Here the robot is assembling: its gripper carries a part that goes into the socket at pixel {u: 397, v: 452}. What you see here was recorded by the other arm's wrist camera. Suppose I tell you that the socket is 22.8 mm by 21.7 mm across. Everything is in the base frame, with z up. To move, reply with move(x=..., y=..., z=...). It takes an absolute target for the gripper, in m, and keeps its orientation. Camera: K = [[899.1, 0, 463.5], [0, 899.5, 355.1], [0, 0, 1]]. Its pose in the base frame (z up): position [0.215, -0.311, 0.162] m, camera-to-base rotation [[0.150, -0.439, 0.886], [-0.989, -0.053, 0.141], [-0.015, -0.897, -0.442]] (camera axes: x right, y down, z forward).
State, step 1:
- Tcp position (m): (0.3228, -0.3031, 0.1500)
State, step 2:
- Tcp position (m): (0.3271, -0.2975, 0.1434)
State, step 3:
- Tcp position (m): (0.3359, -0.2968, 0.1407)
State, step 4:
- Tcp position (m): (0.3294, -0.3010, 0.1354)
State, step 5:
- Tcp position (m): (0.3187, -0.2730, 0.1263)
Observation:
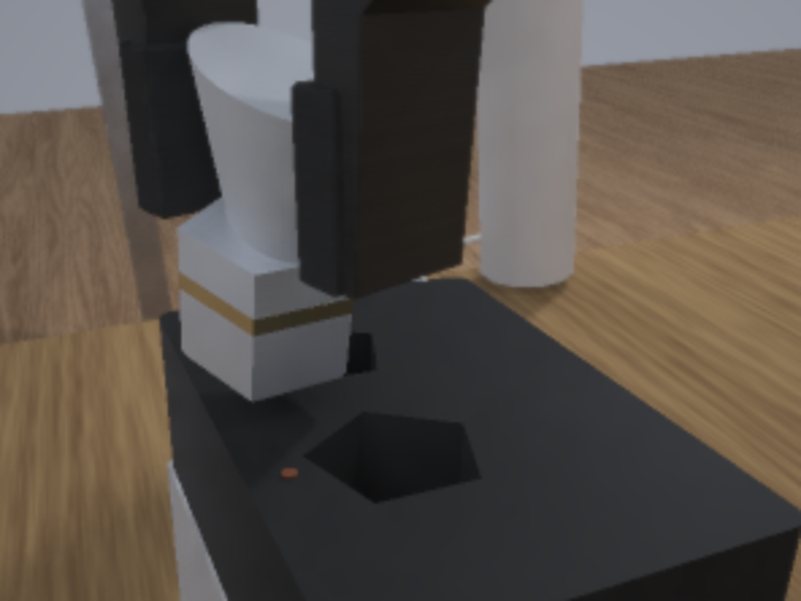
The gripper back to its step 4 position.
move(x=0.3294, y=-0.3010, z=0.1354)
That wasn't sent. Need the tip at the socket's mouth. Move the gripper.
move(x=0.3052, y=-0.2942, z=0.1197)
